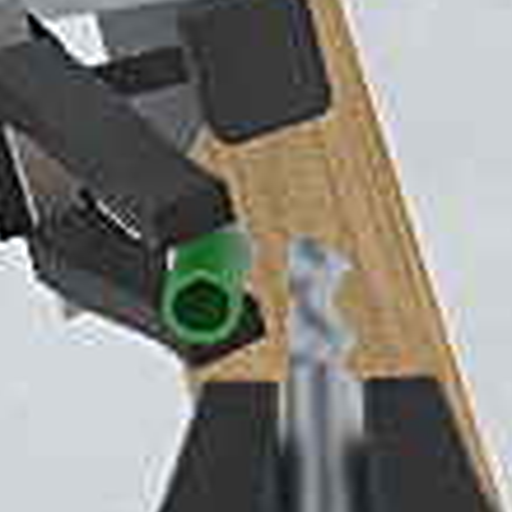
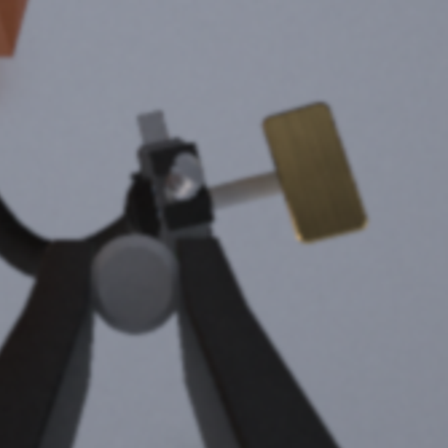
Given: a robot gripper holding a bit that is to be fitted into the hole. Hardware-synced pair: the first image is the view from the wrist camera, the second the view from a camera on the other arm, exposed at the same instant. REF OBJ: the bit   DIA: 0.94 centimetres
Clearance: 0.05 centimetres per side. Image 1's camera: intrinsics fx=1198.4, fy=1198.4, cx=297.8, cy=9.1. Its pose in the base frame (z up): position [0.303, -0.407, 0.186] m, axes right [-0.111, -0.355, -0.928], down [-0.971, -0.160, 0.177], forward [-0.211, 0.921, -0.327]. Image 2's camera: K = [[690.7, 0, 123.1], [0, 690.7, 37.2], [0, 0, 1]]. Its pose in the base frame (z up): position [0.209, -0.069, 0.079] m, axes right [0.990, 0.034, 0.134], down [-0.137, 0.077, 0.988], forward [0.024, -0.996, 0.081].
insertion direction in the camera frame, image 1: [-0.01, -0.21, 0.98]
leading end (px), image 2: x=190, y=169
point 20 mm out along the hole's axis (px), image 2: x=134, y=271
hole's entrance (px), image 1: x=201, y=306
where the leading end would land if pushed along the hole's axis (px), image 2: x=198, y=160
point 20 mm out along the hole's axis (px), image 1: x=193, y=362
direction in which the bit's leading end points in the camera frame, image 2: [-0.04, -0.28, -0.96]
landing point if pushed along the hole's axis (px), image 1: x=314, y=201

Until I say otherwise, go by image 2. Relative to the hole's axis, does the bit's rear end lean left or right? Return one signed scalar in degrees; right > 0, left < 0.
1
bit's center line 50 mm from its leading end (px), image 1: x=322, y=427
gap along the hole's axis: 23.2 mm

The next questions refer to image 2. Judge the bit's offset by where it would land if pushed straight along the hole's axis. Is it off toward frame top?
Yes

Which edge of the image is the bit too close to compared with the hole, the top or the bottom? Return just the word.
top
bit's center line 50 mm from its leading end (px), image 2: x=181, y=185

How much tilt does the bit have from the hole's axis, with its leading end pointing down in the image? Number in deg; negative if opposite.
-1
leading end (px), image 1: x=317, y=256
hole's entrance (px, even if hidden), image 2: x=135, y=276

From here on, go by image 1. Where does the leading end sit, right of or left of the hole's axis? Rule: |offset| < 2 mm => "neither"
right
